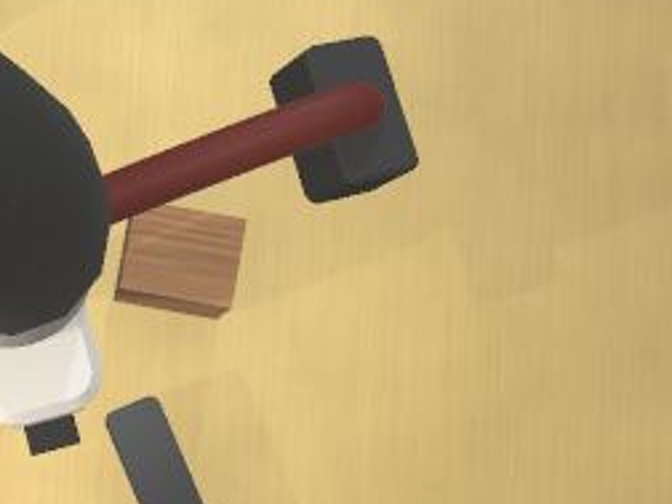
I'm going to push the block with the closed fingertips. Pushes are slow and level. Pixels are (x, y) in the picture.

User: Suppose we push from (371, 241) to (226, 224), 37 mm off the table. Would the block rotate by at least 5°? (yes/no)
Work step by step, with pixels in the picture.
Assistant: In the picture, it goes mostly left.
The center of mass is at (177, 261). Projected to the push's height, it's at (182, 255).
The push's line passes above the center of mass.
Pushing left, above the center of mass, turns it counterclockwise.
Answer: yes
